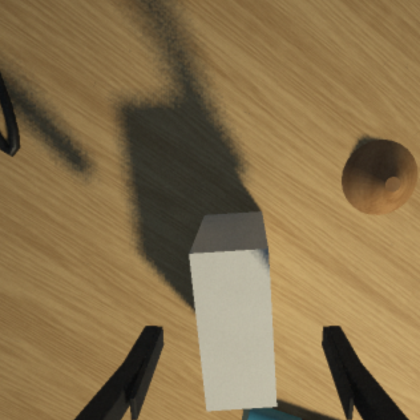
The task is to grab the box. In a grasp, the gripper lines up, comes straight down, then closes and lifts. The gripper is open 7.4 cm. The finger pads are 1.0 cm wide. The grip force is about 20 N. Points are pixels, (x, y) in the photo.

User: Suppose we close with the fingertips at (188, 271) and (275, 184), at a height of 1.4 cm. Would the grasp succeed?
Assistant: No.
